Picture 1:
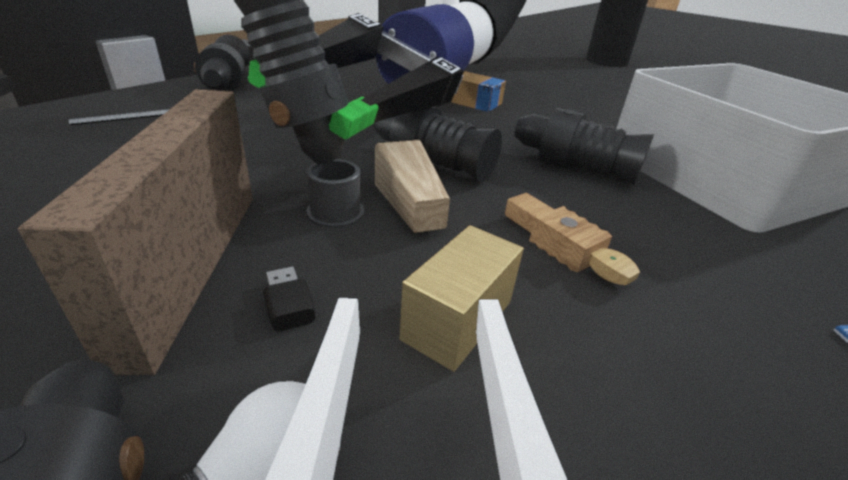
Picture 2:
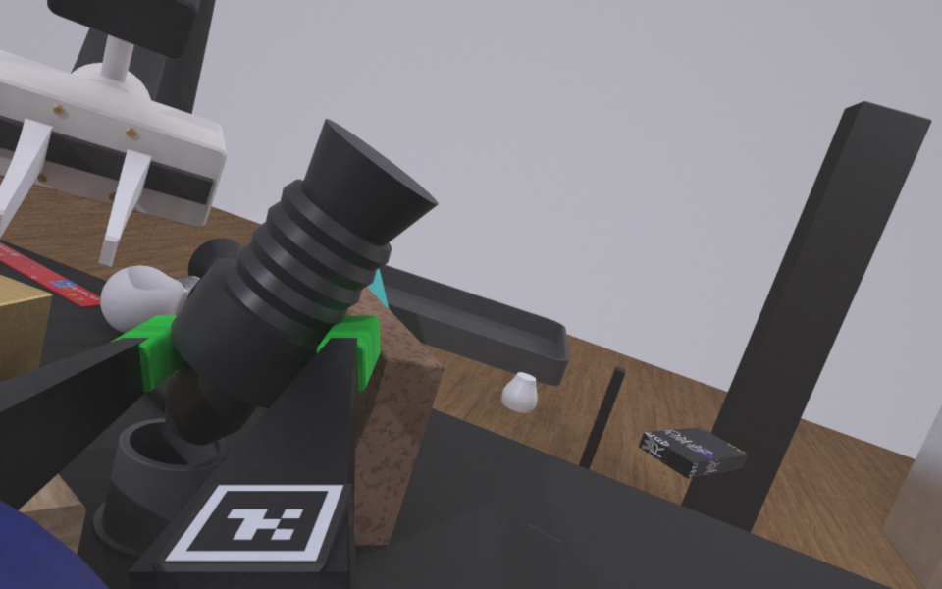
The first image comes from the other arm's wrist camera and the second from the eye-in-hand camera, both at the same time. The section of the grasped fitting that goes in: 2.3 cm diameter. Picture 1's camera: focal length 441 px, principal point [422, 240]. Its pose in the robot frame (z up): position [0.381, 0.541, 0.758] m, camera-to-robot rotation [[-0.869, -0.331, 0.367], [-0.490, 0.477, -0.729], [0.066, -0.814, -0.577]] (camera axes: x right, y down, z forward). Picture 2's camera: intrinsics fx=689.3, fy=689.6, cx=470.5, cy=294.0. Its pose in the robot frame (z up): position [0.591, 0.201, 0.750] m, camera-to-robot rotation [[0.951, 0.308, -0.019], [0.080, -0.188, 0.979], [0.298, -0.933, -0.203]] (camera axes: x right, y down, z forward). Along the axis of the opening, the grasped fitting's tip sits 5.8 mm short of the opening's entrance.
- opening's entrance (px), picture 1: [333, 170]
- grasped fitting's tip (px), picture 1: [328, 158]
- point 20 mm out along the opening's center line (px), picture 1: [331, 134]
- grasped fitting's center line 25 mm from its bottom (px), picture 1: [311, 112]
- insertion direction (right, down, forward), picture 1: [-0.07, 0.81, 0.58]
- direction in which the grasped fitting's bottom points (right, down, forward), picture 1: [0.26, 0.86, 0.45]
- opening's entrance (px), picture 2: [175, 442]
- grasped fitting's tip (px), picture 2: [189, 426]
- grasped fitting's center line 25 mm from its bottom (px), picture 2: [240, 357]
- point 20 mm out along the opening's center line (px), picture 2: [191, 376]
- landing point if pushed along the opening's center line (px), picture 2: [185, 445]
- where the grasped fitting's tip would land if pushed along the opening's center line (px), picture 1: [329, 168]

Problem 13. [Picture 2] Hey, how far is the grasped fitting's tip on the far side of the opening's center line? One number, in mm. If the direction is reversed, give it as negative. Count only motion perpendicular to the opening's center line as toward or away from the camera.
-1.0

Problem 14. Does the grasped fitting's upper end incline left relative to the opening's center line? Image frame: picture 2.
no
